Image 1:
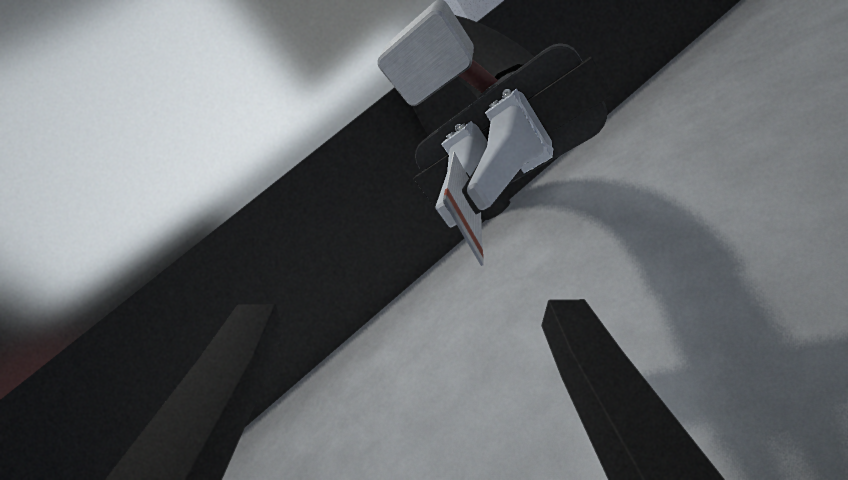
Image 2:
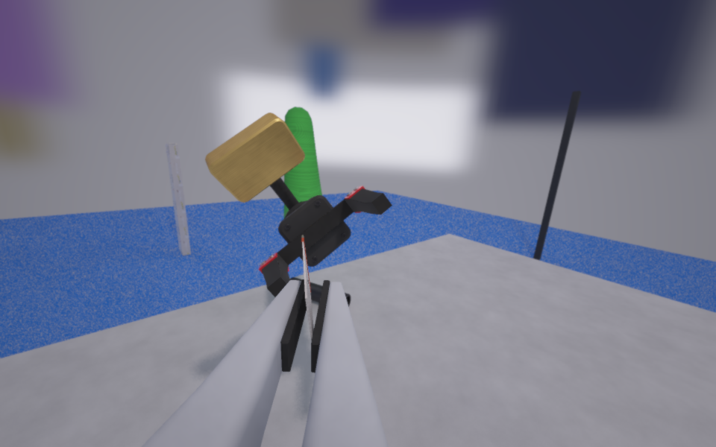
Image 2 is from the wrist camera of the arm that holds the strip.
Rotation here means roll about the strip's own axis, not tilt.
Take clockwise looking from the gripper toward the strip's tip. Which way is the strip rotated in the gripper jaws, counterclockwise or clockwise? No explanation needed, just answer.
counterclockwise
